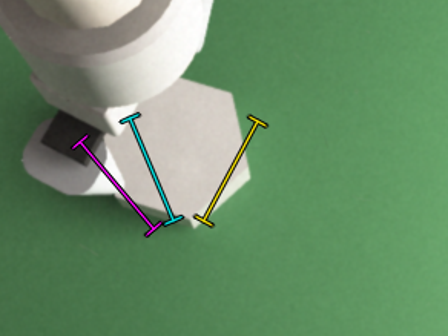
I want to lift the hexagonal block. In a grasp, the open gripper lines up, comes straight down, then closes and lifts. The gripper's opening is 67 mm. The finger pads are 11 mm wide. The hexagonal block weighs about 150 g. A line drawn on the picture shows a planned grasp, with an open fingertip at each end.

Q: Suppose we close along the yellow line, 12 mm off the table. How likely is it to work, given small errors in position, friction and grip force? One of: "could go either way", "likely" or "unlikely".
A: unlikely
